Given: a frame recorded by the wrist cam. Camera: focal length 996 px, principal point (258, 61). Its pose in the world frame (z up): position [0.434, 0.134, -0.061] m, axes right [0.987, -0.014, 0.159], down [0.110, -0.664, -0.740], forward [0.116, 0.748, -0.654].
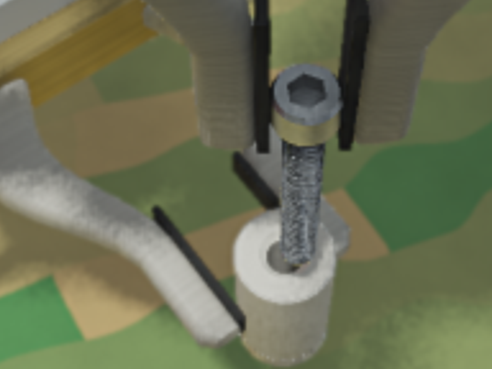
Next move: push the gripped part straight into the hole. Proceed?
Not yet. Move the gripped part 1.8 mm left and 4.0 mm away from the camera. Then guide it straight in.

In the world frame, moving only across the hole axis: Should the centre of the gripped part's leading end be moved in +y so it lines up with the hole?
Yes

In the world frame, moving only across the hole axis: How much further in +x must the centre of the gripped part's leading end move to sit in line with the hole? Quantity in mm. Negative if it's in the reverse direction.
-1.6

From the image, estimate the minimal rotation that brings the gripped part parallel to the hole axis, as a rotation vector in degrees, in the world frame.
[0, 0, 0]

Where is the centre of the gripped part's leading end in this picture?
(297, 249)

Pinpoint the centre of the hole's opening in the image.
(285, 253)

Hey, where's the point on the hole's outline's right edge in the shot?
(303, 254)

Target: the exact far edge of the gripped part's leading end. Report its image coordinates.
(298, 232)

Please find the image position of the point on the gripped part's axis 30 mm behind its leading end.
(304, 133)

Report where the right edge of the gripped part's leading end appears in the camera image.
(315, 250)

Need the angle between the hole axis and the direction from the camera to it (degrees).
24.4 degrees

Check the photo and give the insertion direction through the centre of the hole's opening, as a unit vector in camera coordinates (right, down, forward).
[0.01, 0.58, 0.82]

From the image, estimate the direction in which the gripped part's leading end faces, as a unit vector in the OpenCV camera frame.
[0.01, 0.58, 0.82]

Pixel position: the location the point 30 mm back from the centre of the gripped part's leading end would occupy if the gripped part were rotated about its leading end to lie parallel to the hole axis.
(304, 134)

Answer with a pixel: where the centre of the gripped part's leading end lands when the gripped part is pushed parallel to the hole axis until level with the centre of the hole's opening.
(295, 279)
